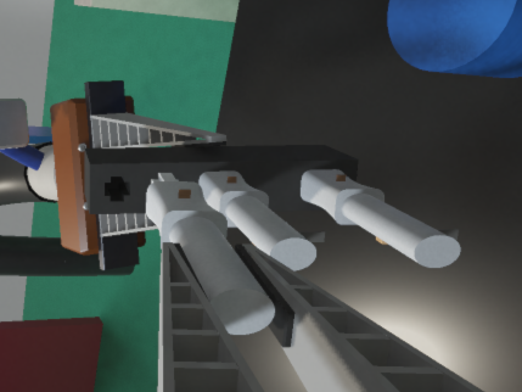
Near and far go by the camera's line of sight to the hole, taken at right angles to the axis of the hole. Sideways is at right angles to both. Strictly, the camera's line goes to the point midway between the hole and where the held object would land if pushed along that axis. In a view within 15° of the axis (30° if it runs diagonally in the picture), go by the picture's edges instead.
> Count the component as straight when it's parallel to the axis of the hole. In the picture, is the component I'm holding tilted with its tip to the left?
No

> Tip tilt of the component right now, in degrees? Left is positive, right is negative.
-2.0°

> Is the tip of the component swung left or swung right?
It's swung right.

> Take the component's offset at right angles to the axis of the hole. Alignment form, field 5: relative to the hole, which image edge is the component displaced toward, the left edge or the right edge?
Right edge

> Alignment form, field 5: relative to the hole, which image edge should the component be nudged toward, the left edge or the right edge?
Left edge

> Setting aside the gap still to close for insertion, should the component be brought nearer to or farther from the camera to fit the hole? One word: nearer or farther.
farther

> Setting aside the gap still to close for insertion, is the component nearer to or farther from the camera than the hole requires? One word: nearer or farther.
nearer

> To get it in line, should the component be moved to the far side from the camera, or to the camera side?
To the far side from the camera, 2.5 mm.
